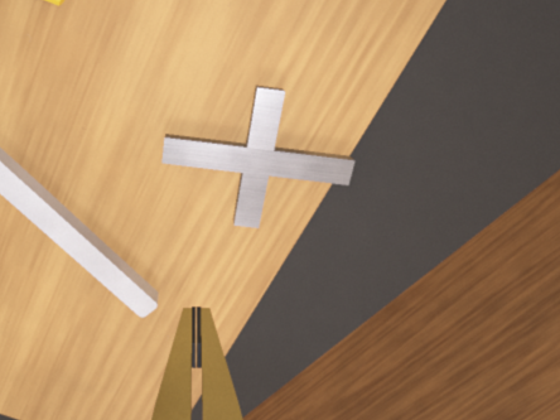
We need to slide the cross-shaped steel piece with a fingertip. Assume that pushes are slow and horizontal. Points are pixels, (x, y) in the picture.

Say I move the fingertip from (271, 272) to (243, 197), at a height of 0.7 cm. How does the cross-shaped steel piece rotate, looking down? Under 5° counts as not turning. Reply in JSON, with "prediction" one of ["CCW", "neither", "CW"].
{"prediction": "CW"}
